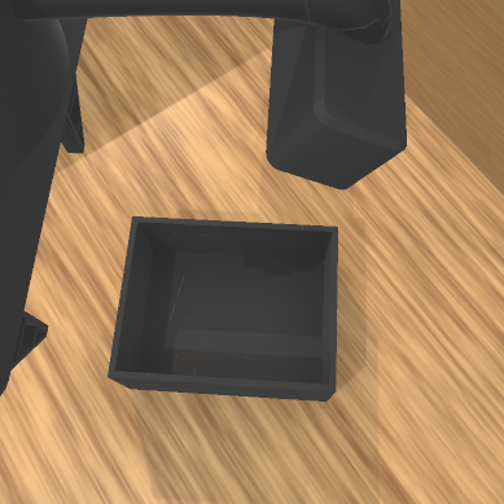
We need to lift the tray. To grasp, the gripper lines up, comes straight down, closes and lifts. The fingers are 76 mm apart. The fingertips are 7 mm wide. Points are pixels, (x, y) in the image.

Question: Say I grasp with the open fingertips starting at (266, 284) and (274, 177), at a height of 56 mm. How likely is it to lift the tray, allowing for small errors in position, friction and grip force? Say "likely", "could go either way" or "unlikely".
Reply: could go either way
